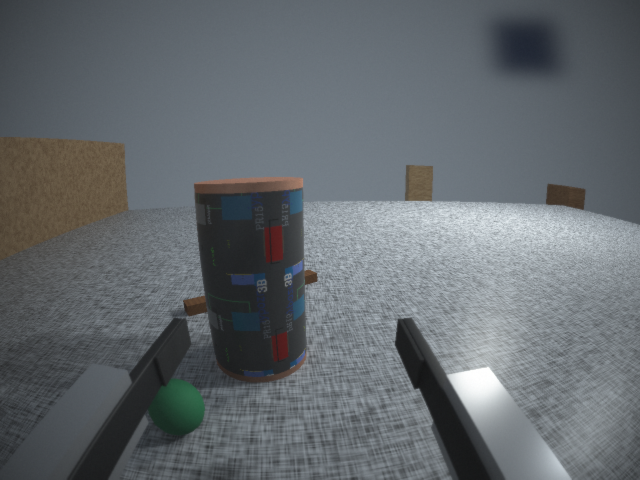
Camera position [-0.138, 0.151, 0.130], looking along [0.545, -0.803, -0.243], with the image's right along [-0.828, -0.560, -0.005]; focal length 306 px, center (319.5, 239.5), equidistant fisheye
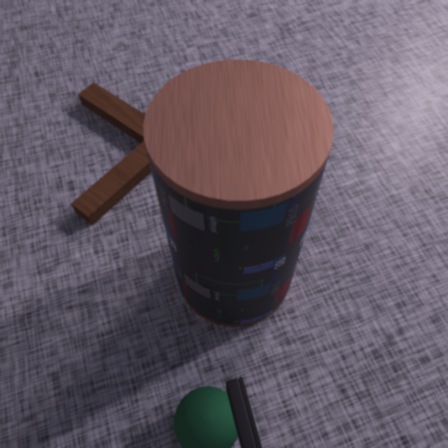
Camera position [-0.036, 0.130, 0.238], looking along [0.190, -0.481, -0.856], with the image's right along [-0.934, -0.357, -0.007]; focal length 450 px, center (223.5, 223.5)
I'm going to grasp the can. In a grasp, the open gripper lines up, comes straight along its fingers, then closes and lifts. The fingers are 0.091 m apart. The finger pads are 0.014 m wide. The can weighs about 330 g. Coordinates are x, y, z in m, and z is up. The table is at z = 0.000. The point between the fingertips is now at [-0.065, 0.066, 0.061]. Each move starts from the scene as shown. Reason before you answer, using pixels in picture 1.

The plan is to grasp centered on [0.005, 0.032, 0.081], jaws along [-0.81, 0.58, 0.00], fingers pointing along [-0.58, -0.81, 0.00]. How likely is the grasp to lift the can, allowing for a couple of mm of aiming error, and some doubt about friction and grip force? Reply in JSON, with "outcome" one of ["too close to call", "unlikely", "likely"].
Open fingertips: [232, 232] and [247, 270]
Their height above the table: 0.081 m
Way in: clear.
The fingers overlap it by 0.024 m from their tips.
Width at the pads: 0.062 m
Once gripped, the pads press on it about 15° from head-on.
Weight: about 330 g
Center of mass: [253, 275]
The pads can hold that.
Answer: {"outcome": "likely"}

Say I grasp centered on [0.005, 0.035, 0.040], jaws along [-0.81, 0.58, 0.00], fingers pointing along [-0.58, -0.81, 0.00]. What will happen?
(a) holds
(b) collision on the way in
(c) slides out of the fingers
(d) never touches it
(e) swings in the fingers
Open fingertips: [232, 283] and [249, 344]
Their height above the table: 0.040 m
Way in: a finger hits the ball at [158, 387].
Answer: b

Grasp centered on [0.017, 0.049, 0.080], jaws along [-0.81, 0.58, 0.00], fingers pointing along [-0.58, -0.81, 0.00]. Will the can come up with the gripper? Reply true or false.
Open fingertips: [204, 236] and [204, 277]
Their height above the table: 0.080 m
Way in: clear.
The fingers overlap it by 0.003 m from their tips.
They only catch its edge, so the first finger pushes it aside.
Answer: false

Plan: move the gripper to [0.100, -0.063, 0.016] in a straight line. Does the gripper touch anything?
Path of the gripper's tip: [290, 335] to [250, 271]
Height above the table: 0.061 m to 0.016 m
After 0.093 m, the body of the gripper hits the ball at [163, 407].
Answer: Yes

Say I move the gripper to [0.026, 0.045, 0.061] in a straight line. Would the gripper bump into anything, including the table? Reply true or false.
Path of the gripper's tip: [290, 335] to [204, 275]
Height above the table: 0.061 m to 0.061 m
After 0.071 m, a finger hits the can at [294, 296].
Answer: true

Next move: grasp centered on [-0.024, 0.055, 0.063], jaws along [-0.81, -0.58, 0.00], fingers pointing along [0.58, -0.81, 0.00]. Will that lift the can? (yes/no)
Open fingertips: [166, 295] and [329, 297]
Their height above the table: 0.063 m
Way in: clear.
Between the pads: nothing. They close 0.005 m short of it.
Answer: no
